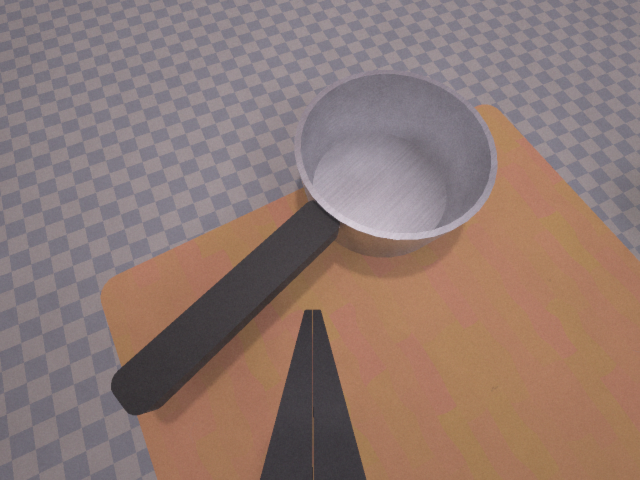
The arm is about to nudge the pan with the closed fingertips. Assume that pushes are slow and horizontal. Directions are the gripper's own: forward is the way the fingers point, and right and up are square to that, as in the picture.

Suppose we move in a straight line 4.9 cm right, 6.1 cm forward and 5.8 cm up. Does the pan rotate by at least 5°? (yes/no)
yes

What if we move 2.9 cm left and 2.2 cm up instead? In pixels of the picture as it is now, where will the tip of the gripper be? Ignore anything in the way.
(248, 275)

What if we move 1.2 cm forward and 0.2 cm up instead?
(312, 296)
